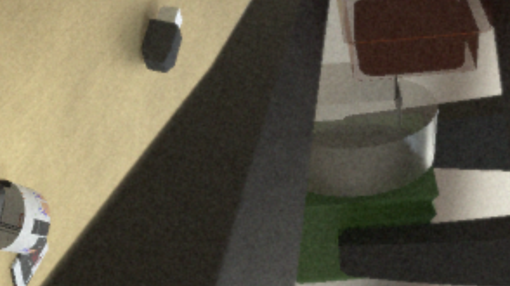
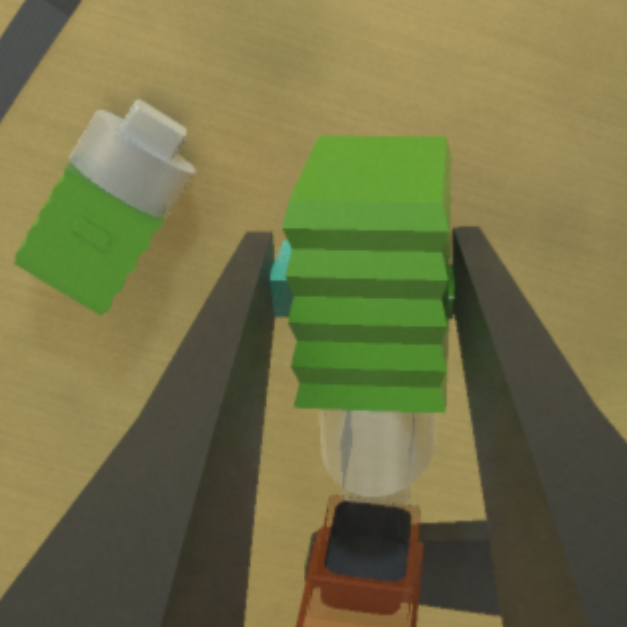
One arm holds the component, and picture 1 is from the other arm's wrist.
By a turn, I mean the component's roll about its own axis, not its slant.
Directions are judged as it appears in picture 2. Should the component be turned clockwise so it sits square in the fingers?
No
